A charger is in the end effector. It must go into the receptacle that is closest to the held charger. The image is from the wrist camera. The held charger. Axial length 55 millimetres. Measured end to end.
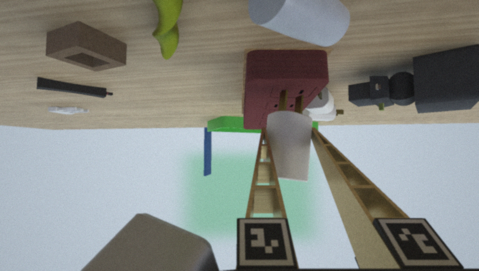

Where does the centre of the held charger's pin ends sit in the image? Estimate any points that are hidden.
[292, 93]
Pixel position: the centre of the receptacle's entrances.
[292, 91]
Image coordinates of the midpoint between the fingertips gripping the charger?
[287, 130]
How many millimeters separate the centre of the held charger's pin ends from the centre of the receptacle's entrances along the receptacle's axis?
4.3 mm
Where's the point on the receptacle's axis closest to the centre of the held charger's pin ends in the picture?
[292, 97]
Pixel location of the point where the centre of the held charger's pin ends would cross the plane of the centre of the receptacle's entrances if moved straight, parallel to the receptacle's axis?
[291, 87]
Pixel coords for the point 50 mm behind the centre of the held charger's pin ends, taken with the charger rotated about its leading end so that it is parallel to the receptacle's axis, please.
[295, 171]
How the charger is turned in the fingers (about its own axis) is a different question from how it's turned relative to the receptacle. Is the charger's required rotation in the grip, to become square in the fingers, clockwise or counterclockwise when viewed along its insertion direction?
Counterclockwise
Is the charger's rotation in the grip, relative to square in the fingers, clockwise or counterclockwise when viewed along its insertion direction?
Clockwise
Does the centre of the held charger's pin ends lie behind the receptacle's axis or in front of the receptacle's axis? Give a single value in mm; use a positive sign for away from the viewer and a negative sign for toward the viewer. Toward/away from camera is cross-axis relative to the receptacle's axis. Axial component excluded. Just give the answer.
-8.3
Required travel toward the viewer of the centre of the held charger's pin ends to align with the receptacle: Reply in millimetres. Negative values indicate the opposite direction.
-8.3
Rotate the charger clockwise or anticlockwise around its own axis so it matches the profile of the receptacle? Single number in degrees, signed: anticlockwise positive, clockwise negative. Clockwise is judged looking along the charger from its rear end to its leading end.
26
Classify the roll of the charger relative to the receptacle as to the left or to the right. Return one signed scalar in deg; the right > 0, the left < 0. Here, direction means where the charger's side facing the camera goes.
26
